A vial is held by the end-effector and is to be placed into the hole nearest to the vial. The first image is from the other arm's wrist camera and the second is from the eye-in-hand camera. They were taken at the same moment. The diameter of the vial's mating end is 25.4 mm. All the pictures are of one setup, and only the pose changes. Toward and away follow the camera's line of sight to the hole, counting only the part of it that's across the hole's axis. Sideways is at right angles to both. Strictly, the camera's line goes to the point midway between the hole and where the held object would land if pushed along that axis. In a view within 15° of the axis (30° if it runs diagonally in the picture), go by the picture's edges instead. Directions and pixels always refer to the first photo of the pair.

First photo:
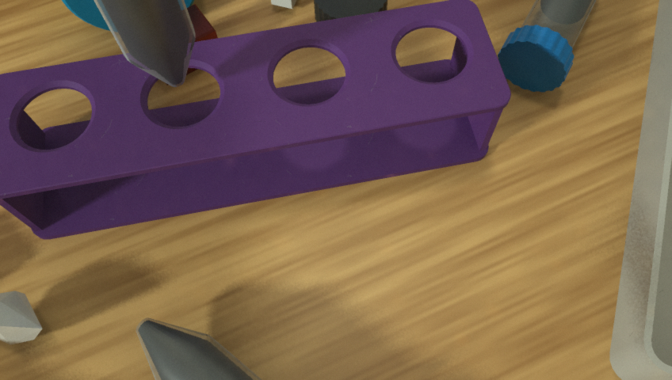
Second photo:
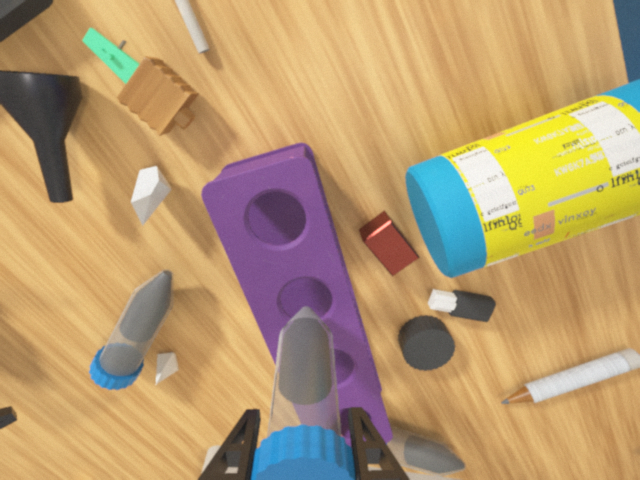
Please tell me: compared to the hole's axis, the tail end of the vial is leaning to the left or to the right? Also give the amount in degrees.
0°
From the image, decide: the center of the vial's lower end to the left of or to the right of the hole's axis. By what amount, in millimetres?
0 mm
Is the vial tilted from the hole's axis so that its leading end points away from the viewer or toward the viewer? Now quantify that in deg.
0°
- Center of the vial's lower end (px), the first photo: (176, 80)

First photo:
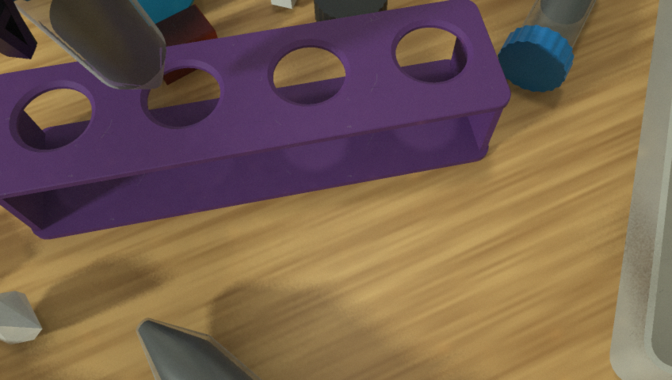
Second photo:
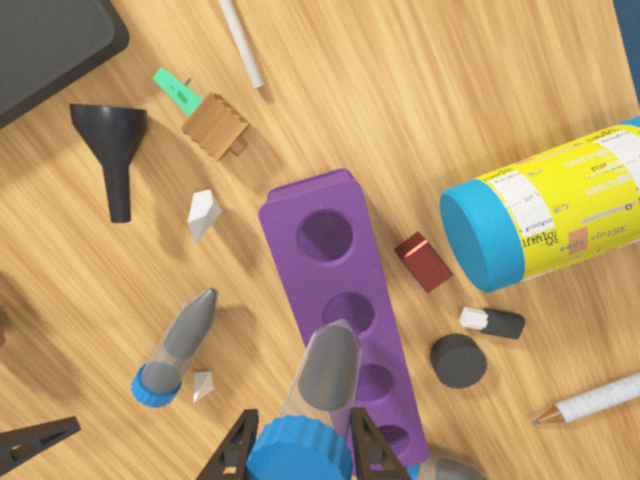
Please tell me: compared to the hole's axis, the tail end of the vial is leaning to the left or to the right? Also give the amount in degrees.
8° left
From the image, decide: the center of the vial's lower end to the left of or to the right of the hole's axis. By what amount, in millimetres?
7 mm left
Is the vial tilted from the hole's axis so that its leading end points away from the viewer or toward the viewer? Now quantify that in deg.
11° away
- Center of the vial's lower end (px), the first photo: (154, 80)

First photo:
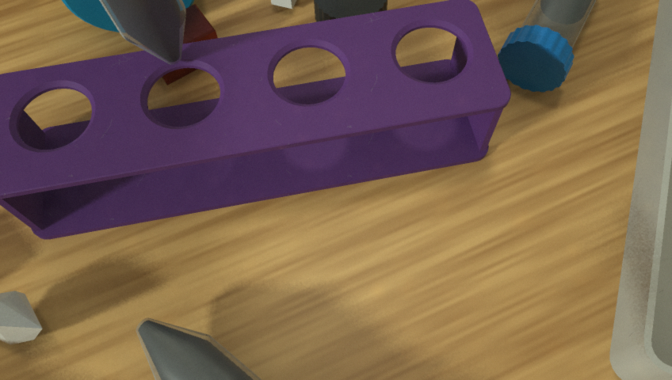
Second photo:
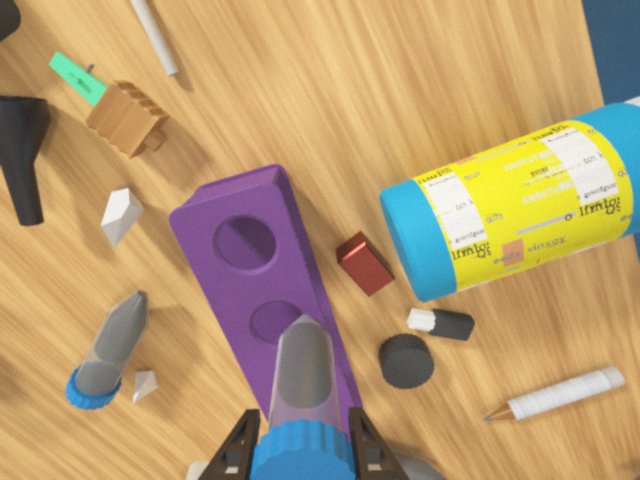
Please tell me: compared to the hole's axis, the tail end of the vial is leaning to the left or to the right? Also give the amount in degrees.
4° left
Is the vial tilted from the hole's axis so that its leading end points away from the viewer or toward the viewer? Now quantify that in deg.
2° toward
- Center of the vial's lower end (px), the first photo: (173, 58)
